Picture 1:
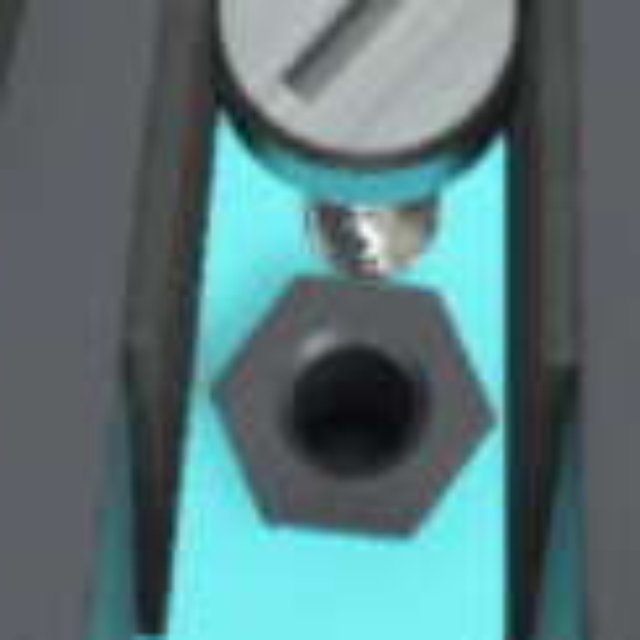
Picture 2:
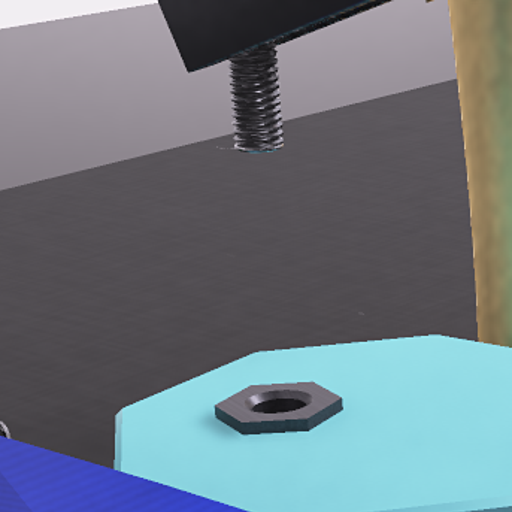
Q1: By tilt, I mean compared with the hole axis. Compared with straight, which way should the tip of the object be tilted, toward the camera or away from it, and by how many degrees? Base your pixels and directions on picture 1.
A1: Toward the camera, 2°
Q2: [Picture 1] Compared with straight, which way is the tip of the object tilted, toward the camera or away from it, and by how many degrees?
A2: Away from the camera, 2°
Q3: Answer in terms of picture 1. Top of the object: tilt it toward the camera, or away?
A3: Away
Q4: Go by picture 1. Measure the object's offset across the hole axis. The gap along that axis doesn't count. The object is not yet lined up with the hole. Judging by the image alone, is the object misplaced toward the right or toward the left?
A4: Toward the right
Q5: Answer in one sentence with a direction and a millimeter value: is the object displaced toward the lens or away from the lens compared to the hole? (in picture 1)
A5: It is displaced 0.9 mm toward the lens.
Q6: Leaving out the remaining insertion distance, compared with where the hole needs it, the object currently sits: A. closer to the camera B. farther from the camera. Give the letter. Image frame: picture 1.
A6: A
